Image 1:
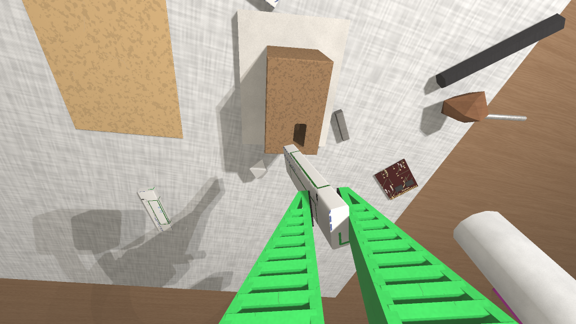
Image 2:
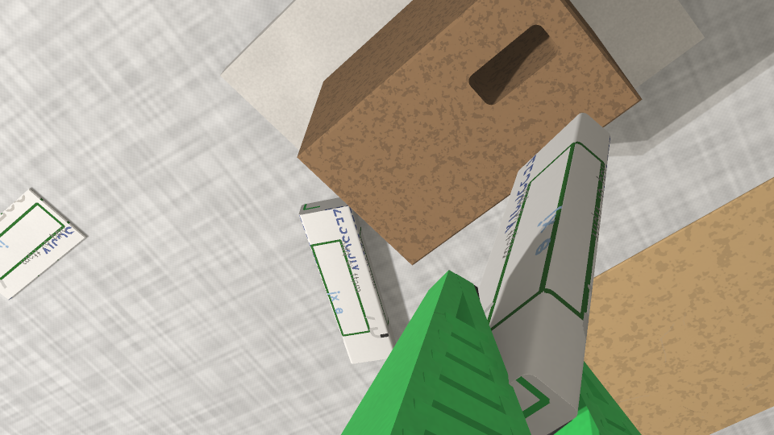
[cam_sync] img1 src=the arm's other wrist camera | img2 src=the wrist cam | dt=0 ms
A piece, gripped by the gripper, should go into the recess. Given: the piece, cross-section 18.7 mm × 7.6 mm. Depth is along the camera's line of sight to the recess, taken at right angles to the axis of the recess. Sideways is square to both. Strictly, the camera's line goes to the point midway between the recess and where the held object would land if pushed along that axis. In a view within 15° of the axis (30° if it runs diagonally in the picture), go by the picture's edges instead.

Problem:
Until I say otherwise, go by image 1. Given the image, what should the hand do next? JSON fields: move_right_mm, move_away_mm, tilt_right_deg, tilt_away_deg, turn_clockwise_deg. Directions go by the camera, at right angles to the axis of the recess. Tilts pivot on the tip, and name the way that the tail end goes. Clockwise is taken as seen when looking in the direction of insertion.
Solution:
{"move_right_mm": 9.3, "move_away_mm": 2.4, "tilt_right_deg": -12, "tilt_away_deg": 9, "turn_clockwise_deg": 11}
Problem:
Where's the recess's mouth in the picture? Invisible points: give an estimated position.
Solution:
(299, 135)
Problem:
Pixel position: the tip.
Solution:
(290, 158)
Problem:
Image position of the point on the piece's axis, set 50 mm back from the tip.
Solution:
(319, 199)
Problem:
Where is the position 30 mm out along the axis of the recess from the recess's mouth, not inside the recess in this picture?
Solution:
(304, 157)
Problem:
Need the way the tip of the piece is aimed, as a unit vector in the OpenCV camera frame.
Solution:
[-0.25, -0.37, 0.89]
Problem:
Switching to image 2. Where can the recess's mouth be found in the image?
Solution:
(513, 66)
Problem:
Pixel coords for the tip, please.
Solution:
(562, 155)
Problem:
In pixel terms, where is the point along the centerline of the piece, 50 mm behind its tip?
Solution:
(523, 318)
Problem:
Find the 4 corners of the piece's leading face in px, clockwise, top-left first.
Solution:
(515, 173), (582, 110), (613, 136), (543, 197)
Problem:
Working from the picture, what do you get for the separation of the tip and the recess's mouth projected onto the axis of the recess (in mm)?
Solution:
32 mm
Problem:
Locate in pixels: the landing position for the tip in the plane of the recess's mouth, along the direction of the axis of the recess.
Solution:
(539, 95)
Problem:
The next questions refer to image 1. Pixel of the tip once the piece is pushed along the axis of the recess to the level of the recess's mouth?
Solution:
(286, 135)
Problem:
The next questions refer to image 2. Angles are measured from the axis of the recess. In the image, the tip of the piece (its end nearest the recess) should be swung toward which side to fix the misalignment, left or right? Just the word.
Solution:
left
